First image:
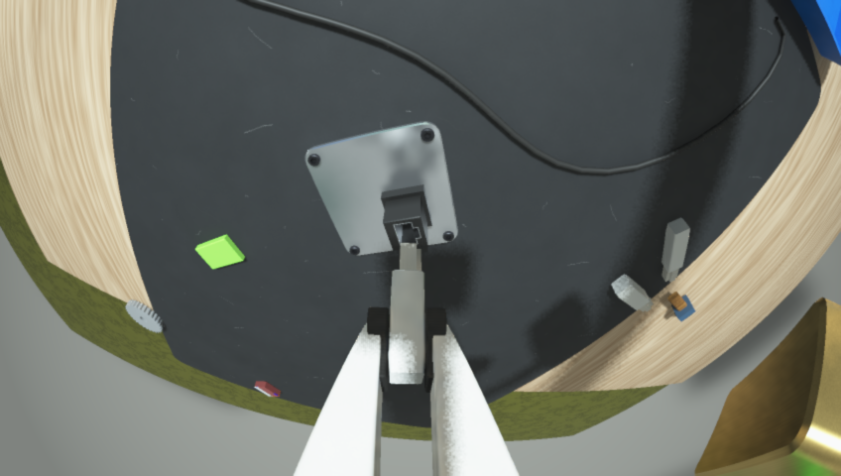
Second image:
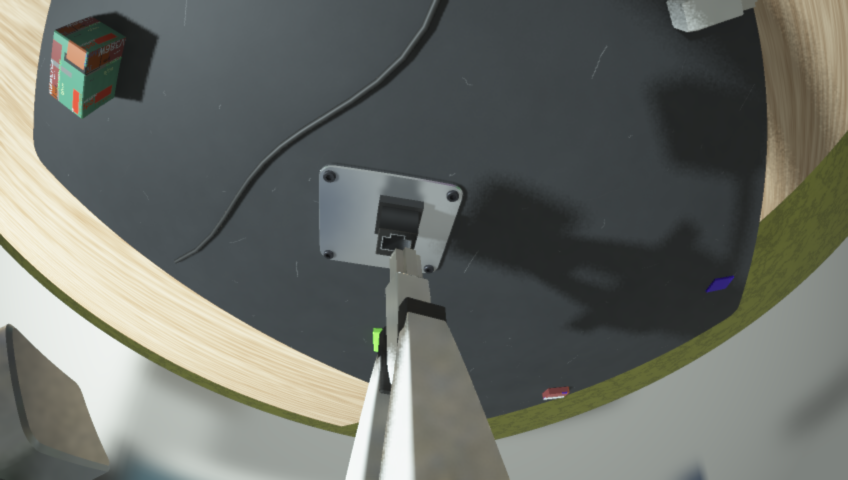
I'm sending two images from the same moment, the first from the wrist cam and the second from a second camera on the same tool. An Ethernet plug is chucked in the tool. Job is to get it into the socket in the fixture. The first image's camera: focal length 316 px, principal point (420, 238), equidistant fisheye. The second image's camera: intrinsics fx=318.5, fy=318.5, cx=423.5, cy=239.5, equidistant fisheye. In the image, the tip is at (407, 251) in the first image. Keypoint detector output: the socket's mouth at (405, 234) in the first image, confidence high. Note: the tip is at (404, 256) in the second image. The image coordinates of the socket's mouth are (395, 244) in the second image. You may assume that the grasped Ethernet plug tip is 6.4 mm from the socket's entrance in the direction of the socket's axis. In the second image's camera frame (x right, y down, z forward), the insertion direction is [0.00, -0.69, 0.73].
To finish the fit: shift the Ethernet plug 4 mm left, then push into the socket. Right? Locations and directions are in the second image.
No. Tilt the Ethernet plug's rear end 5 degrees left, pivoting on its tip. Turn it 16 degrees counterclockwise, as seen from its rear end. Then make that move, and guide it straight in.
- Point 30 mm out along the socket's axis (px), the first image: (403, 287)
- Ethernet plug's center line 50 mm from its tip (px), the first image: (406, 362)
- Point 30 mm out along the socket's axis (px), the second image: (391, 299)
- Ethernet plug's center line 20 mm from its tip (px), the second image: (407, 293)
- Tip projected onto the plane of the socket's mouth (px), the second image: (405, 246)
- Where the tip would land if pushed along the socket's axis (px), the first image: (408, 241)
